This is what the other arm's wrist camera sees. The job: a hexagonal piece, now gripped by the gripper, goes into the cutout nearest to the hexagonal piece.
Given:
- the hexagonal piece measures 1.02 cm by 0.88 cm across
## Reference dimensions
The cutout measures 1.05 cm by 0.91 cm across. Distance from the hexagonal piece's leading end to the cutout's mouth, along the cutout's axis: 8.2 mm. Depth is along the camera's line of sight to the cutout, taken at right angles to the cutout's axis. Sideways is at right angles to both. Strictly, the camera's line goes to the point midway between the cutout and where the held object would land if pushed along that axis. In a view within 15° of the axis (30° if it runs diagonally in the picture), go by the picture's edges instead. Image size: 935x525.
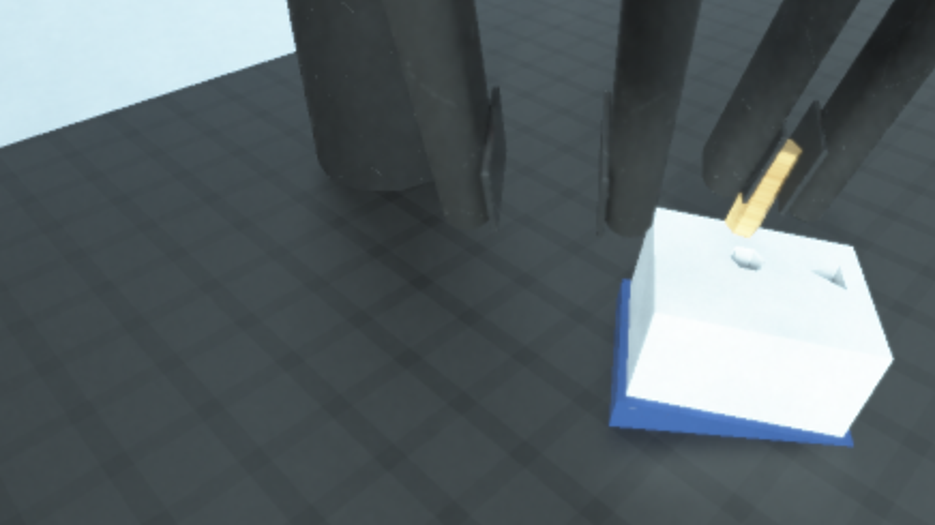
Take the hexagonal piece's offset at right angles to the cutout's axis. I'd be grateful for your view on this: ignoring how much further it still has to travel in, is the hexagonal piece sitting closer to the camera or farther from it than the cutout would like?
farther
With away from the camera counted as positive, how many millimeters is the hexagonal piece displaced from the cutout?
1.7 mm
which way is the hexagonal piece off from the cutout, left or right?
left
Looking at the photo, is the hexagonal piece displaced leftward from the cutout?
Yes
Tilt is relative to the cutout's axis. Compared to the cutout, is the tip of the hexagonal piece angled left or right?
Left.
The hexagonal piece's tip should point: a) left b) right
b
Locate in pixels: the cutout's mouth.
[747, 258]
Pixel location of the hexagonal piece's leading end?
[739, 227]
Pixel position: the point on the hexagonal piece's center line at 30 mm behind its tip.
[785, 145]
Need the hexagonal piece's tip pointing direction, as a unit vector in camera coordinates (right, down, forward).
[-0.28, 0.76, 0.59]
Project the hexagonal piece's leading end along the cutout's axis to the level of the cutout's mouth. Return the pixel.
[731, 248]
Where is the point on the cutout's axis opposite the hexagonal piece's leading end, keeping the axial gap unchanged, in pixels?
[756, 237]
